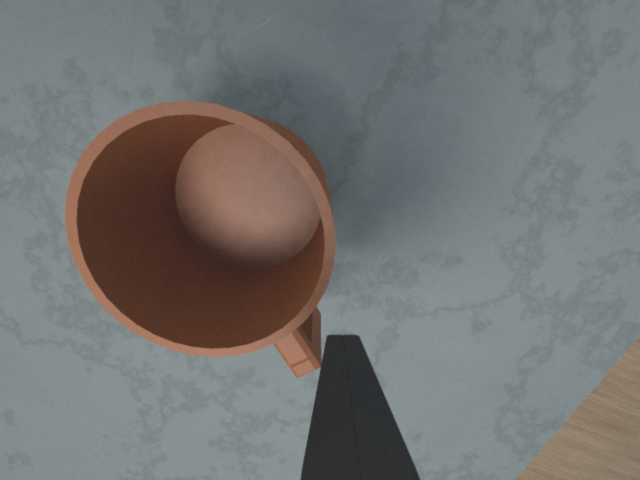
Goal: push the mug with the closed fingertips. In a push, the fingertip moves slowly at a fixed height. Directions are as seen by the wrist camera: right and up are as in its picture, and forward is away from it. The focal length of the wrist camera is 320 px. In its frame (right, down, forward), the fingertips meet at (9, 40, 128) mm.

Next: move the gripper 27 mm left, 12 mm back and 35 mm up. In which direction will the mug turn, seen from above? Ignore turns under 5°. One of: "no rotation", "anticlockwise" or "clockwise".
anticlockwise

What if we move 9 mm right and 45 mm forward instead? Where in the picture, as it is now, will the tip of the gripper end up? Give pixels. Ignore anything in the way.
(353, 313)

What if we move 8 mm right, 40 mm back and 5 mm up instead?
(381, 365)
